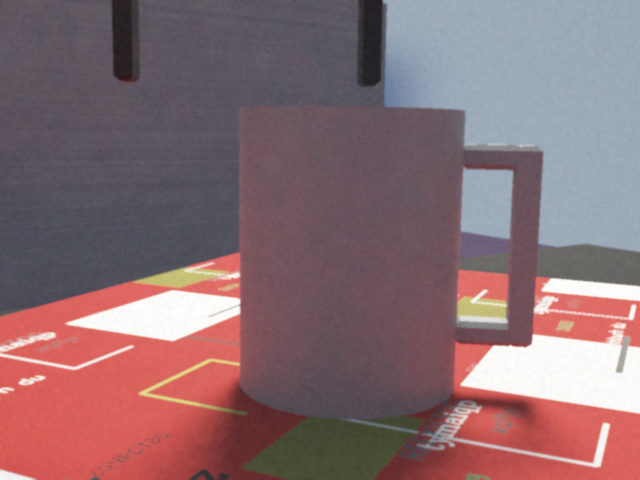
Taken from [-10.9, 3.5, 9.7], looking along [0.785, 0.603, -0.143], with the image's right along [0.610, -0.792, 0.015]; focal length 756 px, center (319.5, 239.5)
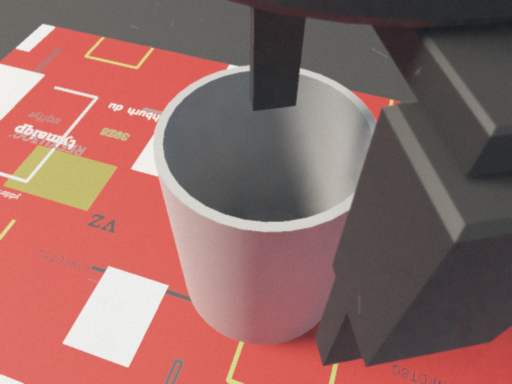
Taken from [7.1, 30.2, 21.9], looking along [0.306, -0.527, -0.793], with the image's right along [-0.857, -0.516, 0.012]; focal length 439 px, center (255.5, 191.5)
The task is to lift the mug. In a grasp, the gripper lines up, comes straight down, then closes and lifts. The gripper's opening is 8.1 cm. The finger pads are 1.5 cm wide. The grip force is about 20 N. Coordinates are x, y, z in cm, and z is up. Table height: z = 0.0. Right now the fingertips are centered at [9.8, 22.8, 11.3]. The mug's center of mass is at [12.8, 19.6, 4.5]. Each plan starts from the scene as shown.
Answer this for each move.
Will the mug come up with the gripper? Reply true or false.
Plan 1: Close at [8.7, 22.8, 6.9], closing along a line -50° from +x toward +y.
true
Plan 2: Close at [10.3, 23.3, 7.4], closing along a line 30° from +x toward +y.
false
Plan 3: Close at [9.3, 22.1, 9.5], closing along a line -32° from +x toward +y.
true
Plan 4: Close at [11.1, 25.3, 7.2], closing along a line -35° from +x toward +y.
false
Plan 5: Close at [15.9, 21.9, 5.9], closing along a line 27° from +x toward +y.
true
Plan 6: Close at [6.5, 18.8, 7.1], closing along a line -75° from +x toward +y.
false
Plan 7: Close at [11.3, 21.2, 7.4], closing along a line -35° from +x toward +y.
true
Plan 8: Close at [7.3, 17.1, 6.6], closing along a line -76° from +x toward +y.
false
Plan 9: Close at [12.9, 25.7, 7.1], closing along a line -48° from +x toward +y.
false
